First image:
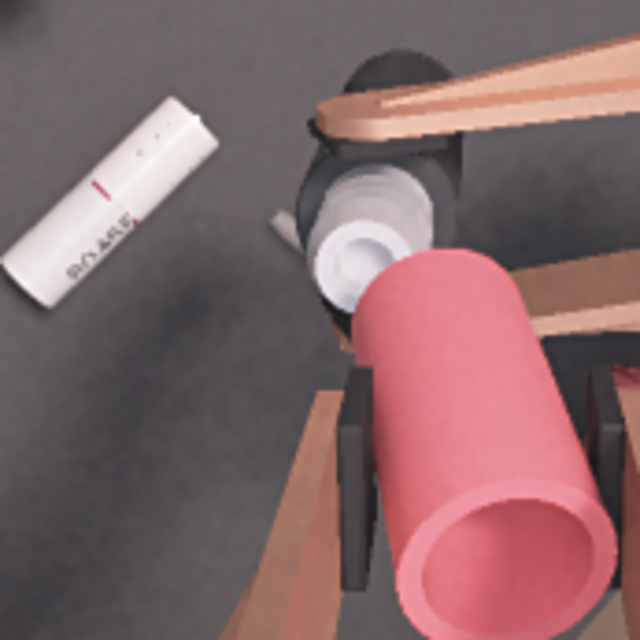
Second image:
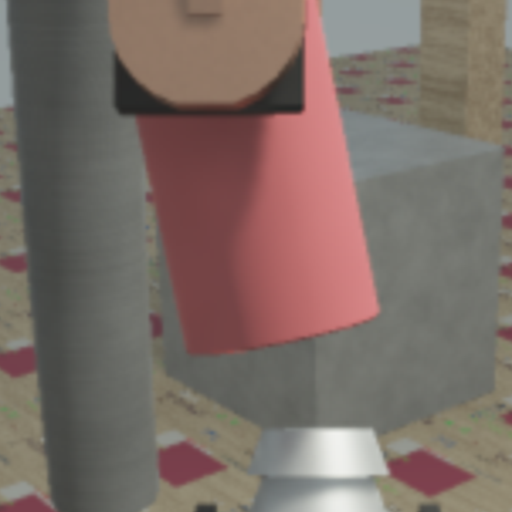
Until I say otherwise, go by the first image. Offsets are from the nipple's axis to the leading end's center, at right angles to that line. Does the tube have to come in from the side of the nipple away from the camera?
Yes
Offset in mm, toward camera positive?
-1.7 mm
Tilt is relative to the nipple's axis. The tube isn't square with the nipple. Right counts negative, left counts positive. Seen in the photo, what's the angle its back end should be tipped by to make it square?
12°
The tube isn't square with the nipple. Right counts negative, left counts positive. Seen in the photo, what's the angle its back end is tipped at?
-12°
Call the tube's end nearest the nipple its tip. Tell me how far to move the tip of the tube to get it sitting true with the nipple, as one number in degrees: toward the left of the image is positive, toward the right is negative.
-12°
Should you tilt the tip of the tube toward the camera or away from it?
away
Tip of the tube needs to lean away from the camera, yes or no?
Yes
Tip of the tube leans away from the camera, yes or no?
No
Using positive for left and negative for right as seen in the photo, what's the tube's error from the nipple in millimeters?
-9.7 mm
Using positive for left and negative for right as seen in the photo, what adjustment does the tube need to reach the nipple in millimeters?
+9.7 mm
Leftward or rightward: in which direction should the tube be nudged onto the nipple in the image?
Leftward
